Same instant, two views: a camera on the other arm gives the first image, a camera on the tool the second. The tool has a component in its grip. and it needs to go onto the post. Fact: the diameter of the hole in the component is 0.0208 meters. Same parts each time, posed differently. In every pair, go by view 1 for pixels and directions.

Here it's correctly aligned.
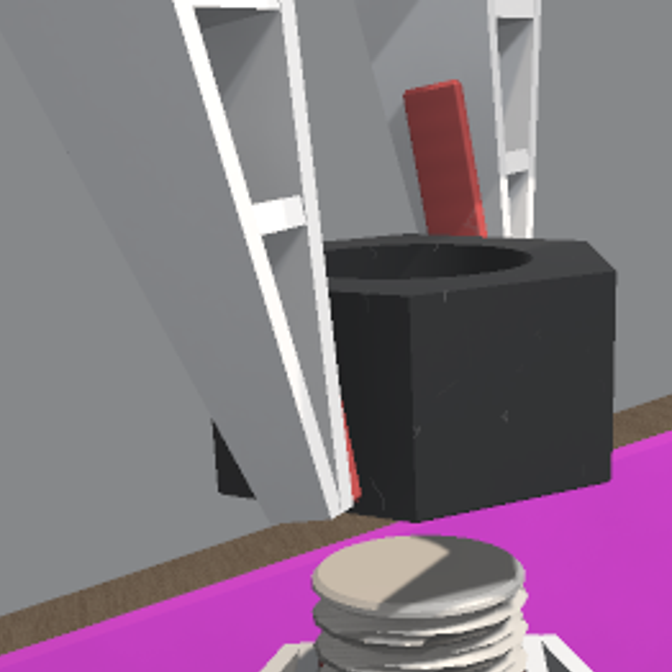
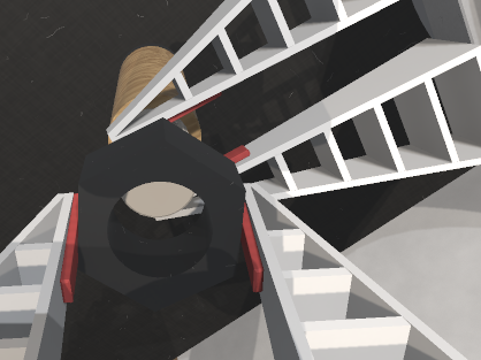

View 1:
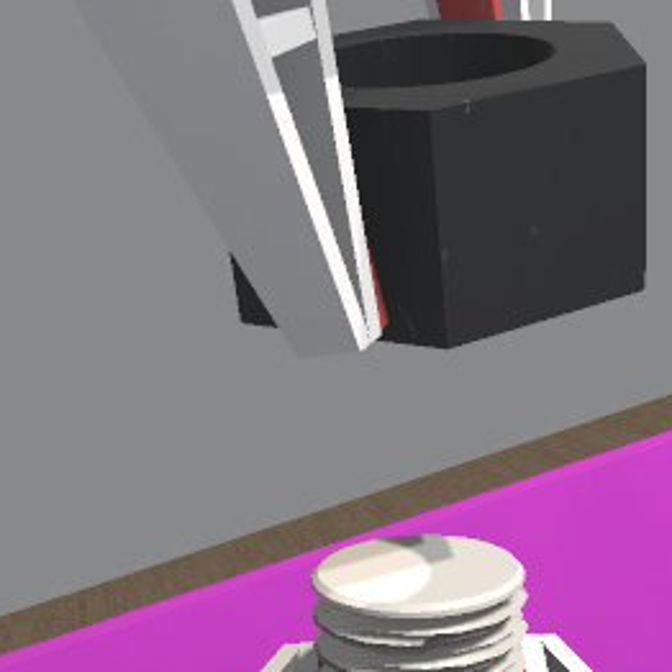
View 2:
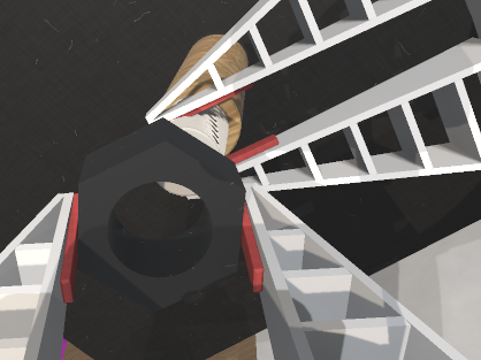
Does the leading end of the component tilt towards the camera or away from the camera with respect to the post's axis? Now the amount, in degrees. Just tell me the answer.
Away, 10.0 degrees
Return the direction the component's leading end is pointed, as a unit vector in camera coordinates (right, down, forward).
[0.07, 0.84, 0.53]

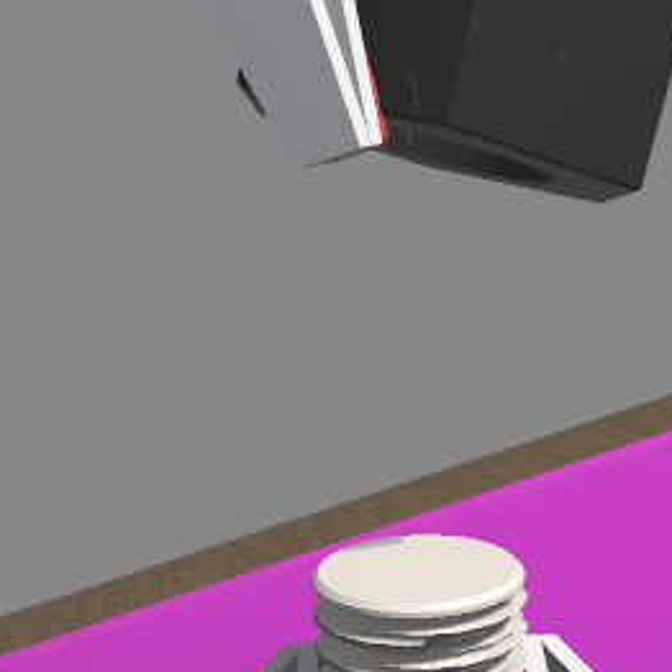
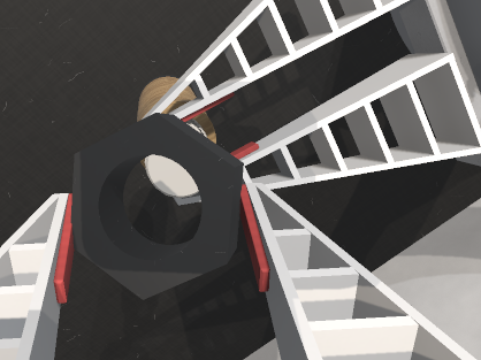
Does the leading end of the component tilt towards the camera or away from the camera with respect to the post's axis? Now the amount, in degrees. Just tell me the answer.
Towards, 8.7 degrees
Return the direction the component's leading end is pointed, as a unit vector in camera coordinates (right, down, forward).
[-0.24, 0.95, 0.22]

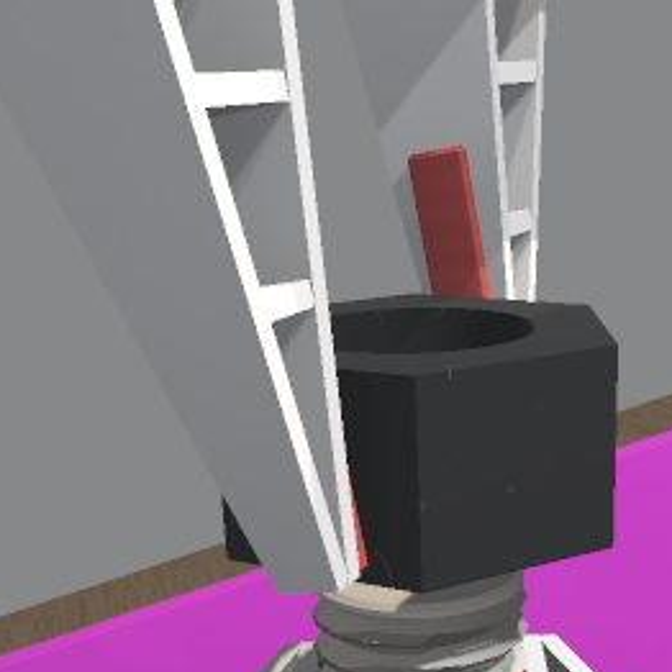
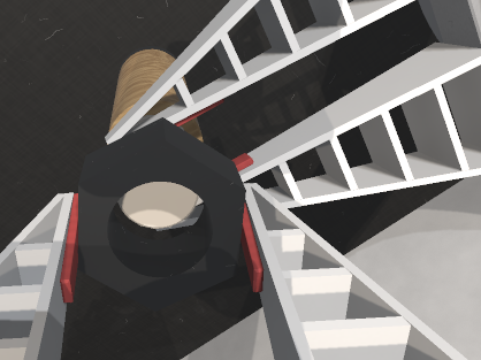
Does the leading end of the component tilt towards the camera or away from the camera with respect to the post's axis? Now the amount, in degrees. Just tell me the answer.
Away, 0.1 degrees
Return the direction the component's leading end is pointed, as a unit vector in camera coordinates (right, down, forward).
[0.02, 0.93, 0.38]

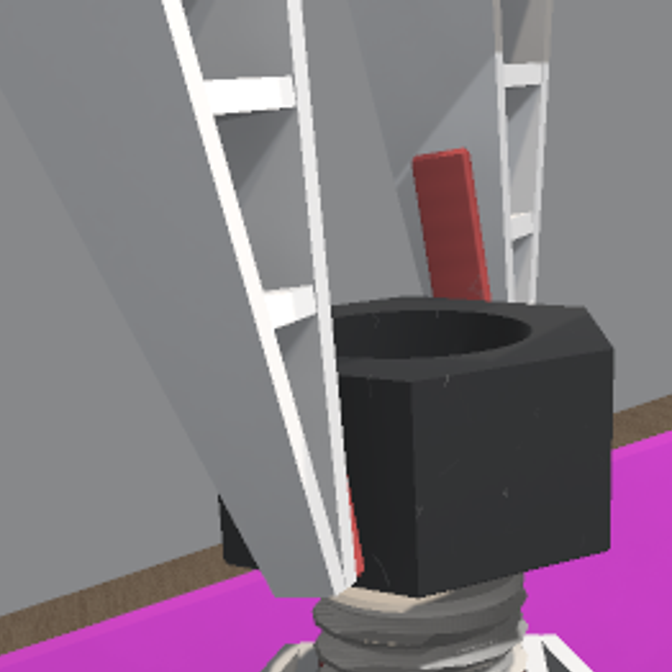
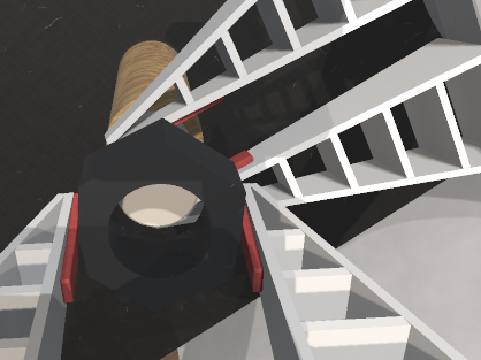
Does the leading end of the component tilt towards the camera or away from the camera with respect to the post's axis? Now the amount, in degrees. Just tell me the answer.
Away, 0.4 degrees
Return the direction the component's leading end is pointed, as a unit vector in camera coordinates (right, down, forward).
[0.03, 0.92, 0.38]
